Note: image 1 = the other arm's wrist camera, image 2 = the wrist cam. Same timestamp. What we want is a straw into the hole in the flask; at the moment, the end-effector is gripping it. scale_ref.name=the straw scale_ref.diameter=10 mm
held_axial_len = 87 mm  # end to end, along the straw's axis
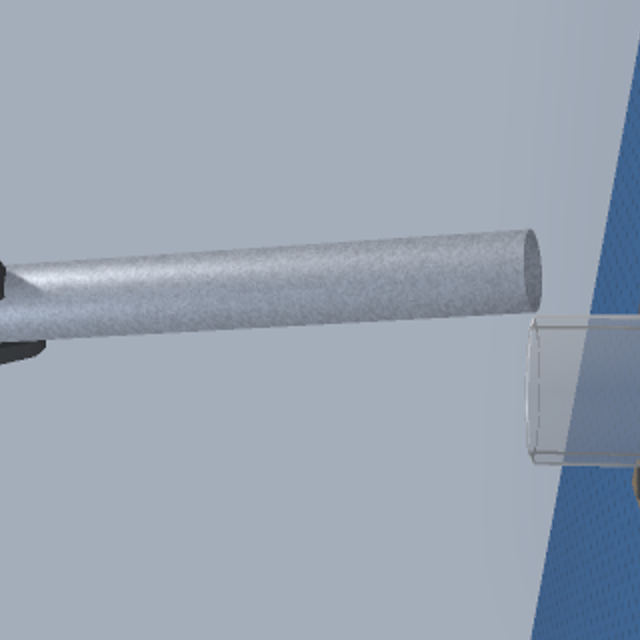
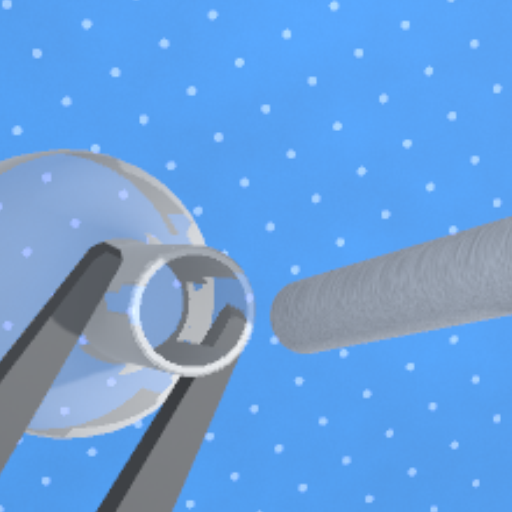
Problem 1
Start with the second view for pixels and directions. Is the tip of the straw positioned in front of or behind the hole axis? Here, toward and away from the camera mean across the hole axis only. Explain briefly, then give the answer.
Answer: The second view: tip at (305, 317), hole at (194, 310)
The first view: tip at (533, 270), hole at (532, 389)
Let g be the gap along the axis, d the offset away from the second view's camera, and s the offset downward in the second view
s ≈ -1.1 mm
In the second view it looks 14.9 mm out along the axis: 0.3 g + 0.95 d + 0.01 s = 14.9
In the first view it looks 0.2 mm out along the axis: 0.99 g - 0.03 d + 0.1 s = 0.2
Solving: g = 0.8 mm, d = 15.4 mm
Final answer: behind
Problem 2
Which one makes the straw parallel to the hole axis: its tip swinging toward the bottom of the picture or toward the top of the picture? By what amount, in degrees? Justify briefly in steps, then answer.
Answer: Tip at (305, 317)
50 mm back along its center line: (462, 278)
If it were straight, that would be at (464, 336)
The difference has a component of 57.9 px toward the top of the picture
At about 9.06 px/mm, that's 57.9 / 9.06 = 6.4 mm
Its back end leans asin(6.4 / 50) = 7° that way, so its tip points toward the bottom of the picture
Final answer: up, 7°
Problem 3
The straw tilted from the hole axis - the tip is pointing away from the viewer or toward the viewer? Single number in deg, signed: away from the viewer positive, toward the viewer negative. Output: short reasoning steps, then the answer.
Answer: Tip at (305, 317)
50 mm back along its center line: (462, 278)
If it were straight, that would be at (464, 336)
The difference has a component of 7.3 px toward the viewer
At about 8.19 px/mm, that's 7.3 / 8.19 = 0.9 mm
Its back end leans asin(0.9 / 50) = 1° that way, so its tip points away from the viewer
Final answer: 1
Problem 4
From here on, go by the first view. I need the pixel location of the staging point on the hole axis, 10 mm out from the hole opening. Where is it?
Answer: (448, 388)
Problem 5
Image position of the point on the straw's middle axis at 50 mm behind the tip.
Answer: (150, 294)
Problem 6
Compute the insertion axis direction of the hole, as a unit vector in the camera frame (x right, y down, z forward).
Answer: [0.99, 0.02, -0.12]
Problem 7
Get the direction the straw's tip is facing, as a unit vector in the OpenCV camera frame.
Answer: [0.97, -0.04, -0.23]
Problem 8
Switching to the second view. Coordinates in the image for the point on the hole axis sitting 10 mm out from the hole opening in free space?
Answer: (217, 314)
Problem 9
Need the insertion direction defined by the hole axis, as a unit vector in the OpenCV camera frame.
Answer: [-0.38, -0.01, 0.92]
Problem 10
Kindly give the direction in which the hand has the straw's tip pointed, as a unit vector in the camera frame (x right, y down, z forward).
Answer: [-0.38, 0.12, 0.92]
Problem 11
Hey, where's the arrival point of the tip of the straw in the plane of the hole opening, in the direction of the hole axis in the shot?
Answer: (302, 316)
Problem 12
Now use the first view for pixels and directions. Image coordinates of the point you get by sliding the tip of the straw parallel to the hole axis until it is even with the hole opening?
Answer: (539, 271)
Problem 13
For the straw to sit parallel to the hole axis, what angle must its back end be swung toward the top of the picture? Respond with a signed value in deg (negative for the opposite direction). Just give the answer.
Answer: 4
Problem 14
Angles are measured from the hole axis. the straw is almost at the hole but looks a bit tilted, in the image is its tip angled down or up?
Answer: its tip is angled up.
